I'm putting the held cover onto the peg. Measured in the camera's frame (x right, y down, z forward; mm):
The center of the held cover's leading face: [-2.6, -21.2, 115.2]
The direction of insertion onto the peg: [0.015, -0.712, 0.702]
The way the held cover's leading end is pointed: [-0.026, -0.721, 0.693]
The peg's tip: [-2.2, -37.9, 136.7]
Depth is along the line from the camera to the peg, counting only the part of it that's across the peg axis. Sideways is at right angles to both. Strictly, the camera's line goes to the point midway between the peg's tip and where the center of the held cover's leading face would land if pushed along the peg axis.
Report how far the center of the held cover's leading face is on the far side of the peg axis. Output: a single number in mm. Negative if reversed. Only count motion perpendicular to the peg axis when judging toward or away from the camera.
-4

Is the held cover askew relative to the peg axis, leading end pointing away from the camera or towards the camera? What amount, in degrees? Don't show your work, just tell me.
1° towards

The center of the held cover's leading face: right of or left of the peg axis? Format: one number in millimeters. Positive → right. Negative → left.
0

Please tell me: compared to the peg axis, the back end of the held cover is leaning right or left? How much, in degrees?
2° right
